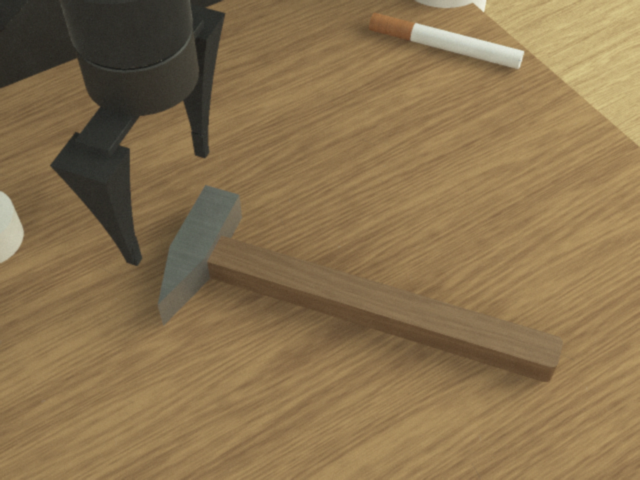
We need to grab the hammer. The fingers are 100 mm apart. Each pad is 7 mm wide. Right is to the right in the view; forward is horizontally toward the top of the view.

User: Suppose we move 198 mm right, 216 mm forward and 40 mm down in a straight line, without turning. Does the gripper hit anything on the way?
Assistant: Yes.
